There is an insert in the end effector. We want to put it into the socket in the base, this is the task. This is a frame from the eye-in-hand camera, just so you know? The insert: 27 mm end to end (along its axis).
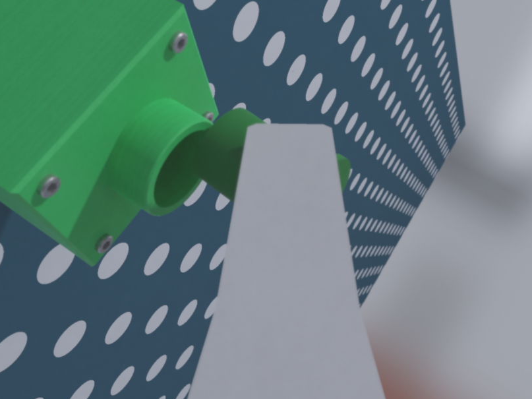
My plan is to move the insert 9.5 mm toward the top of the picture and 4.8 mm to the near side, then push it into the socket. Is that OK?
Not yet. That move goes the wrong way. Tilt the insert's tail end 4.5° toward the top of the picture and 2.3° to the far side, pivoting on its leading end. Move the insert 9.5 mm toward the bottom of the picture and 4.8 mm to the near side. Then push it straight in.
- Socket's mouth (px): (183, 169)
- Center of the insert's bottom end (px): (222, 143)
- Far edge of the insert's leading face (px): (236, 153)
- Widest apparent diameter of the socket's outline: 89 px
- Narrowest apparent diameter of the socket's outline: 38 px
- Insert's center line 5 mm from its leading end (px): (239, 154)
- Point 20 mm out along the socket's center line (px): (256, 214)
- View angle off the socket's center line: 64.4°
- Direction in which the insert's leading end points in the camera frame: [-0.77, -0.54, 0.34]
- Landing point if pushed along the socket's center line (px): (213, 138)
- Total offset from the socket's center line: 10.6 mm
